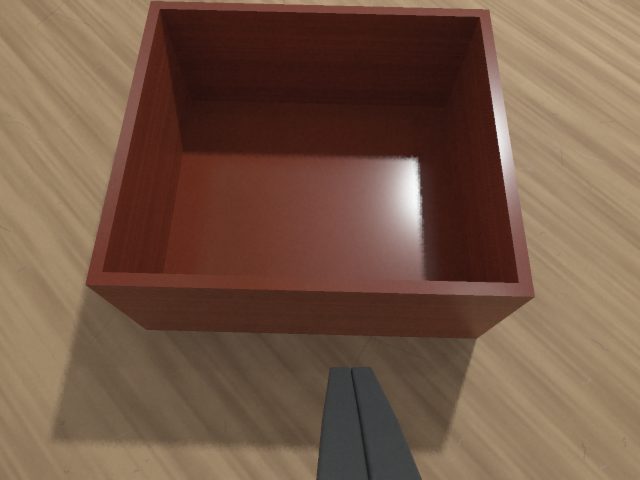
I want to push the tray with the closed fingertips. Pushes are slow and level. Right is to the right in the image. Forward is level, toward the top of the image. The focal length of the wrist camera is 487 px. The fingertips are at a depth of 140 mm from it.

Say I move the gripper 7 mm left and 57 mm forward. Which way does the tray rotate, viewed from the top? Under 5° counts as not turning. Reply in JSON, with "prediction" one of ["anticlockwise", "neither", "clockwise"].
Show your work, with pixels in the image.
The push goes from [349, 386] to [325, 208].
In the image, it goes mostly up.
The center of mass is at [315, 181]. Projected to the push's height, it's at [315, 148].
The push's line passes through the center of mass.
Pushing up, through the center of mass, slides it with almost no turn.
Answer: {"prediction": "neither"}

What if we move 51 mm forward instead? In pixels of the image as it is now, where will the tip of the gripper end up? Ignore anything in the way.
[345, 224]

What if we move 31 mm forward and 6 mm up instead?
[348, 276]
